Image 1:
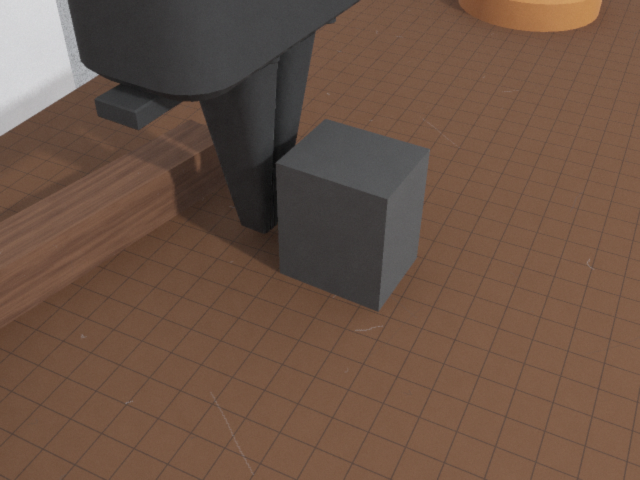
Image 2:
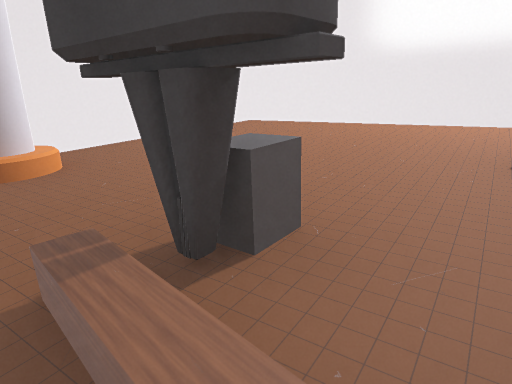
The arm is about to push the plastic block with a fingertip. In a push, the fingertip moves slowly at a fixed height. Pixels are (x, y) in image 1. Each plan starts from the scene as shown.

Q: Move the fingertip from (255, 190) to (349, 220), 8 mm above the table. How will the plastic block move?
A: It slides, and turns clockwise by about 15° (seen from above).

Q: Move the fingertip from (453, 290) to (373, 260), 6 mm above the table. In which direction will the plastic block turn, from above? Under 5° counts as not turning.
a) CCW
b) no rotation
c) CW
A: b

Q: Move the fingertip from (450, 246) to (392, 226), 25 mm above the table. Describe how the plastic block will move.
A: It slides along with almost no turn.

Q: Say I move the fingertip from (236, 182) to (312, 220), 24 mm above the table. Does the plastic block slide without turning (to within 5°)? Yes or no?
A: No

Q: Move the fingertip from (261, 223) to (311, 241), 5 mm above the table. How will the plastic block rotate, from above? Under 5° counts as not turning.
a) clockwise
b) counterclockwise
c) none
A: c

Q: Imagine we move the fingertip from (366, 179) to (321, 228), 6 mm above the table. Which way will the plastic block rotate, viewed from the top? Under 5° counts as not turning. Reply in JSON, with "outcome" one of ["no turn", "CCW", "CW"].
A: {"outcome": "CCW"}

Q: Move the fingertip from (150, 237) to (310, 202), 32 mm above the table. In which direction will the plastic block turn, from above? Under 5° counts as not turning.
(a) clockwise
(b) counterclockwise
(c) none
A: a

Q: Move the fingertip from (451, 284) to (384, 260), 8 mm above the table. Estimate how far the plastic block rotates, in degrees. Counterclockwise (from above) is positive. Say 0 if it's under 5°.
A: 0

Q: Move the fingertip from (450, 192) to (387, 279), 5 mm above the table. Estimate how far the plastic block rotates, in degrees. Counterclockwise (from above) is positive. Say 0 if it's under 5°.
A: -58

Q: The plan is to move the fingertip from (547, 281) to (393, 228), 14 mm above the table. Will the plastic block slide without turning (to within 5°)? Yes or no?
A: No

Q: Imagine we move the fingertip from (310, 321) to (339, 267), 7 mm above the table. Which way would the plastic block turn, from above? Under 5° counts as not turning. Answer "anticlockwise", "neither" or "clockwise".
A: neither

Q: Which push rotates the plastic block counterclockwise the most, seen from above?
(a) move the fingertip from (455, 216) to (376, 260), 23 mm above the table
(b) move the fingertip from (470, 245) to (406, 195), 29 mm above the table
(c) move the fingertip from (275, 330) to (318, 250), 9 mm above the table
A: (b)
